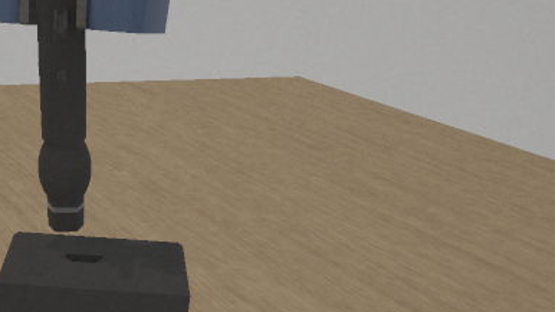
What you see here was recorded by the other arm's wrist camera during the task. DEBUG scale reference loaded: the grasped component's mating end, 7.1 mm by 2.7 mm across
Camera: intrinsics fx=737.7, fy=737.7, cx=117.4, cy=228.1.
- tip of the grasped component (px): [66, 228]
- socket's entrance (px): [83, 258]
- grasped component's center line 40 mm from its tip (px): [61, 26]
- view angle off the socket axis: 64°
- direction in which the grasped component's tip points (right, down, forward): [-0.02, 0.83, 0.55]
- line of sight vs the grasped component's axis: 57°
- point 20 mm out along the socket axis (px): [88, 164]
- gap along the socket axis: 7 mm
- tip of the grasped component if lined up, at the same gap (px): [85, 226]
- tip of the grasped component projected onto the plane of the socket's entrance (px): [64, 261]

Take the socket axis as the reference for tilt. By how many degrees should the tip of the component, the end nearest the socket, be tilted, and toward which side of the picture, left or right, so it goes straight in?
3° to the left

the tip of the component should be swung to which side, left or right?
left

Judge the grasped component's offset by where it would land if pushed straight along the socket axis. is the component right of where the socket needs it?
no

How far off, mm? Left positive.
4 mm

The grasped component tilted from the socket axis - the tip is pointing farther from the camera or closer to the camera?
farther

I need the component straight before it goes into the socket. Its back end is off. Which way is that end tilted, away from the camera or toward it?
Toward the camera.

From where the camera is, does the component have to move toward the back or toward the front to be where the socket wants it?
back

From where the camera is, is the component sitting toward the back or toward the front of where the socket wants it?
front
